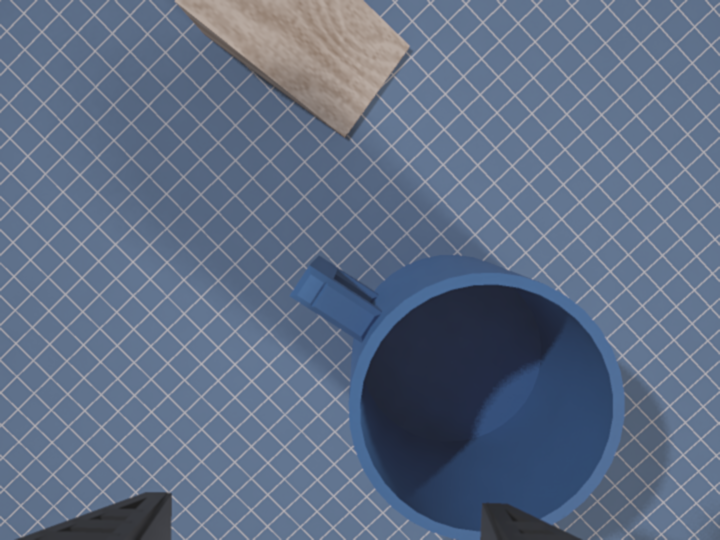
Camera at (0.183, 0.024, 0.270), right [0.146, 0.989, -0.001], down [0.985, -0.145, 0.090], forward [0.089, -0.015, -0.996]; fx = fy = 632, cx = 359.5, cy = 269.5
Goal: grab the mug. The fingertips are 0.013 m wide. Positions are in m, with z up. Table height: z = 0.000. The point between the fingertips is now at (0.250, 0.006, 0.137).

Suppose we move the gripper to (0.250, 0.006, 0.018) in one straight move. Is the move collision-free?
No
